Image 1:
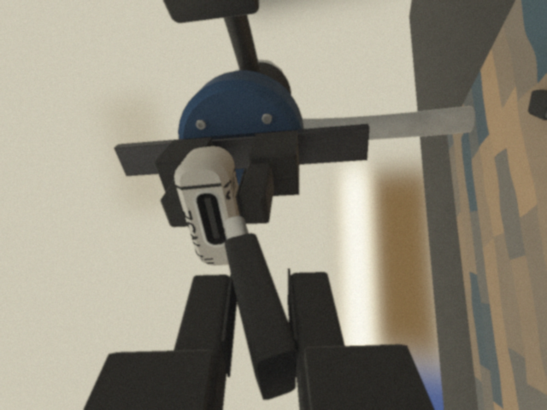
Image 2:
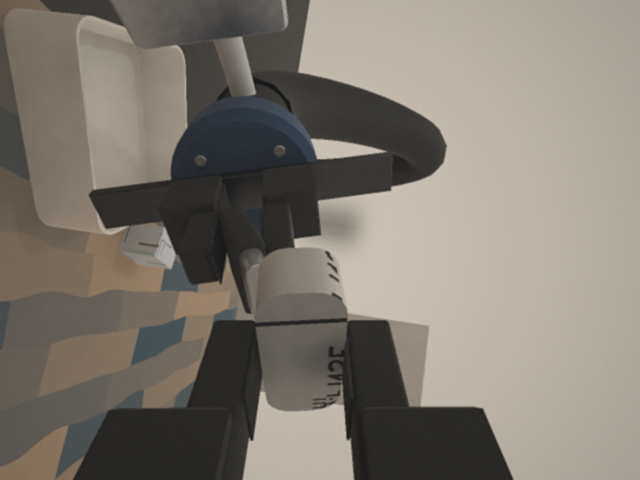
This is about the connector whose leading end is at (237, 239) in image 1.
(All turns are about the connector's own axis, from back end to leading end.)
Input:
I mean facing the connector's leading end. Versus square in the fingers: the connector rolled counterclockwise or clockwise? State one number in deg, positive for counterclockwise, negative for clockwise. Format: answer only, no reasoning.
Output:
-2

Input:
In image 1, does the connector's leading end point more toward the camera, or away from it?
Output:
Away

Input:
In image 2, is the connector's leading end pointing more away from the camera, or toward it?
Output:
Toward

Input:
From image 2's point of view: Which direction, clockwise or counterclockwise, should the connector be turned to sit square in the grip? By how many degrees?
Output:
2° counterclockwise

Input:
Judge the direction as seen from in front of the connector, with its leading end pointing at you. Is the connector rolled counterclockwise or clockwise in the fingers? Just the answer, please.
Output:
Clockwise
